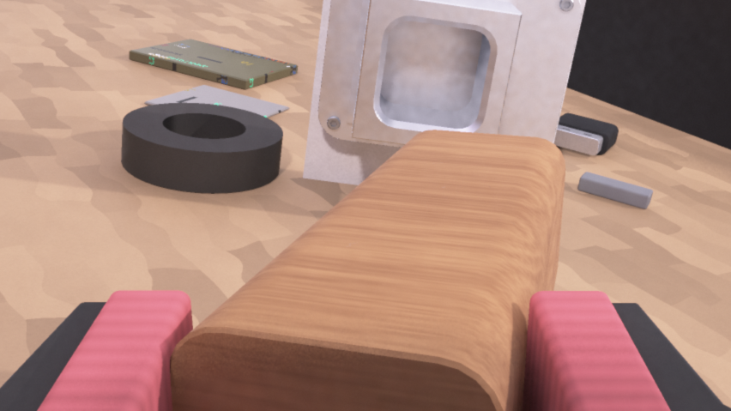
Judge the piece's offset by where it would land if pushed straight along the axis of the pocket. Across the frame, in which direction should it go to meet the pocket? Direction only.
left

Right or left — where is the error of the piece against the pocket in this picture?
Right

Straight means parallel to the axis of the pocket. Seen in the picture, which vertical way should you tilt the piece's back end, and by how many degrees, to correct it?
Down, 5°

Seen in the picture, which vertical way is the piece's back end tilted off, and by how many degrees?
Up, 5°

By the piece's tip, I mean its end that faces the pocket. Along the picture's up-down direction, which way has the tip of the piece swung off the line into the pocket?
Downward

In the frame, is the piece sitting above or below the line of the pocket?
Below

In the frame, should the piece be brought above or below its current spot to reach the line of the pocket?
Above

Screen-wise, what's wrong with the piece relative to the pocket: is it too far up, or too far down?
It's too far down on the screen.

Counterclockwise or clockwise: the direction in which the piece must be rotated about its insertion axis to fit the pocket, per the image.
clockwise

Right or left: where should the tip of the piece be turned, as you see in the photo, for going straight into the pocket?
left
